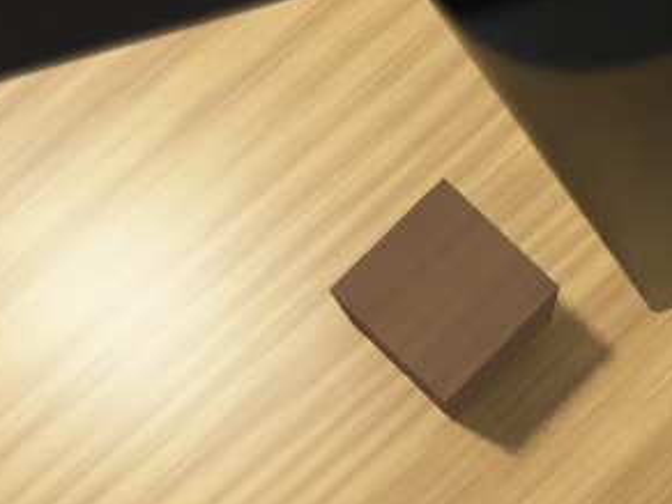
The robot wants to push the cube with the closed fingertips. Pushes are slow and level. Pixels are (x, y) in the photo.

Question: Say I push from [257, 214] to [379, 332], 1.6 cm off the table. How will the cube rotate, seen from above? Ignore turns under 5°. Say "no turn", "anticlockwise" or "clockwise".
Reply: anticlockwise
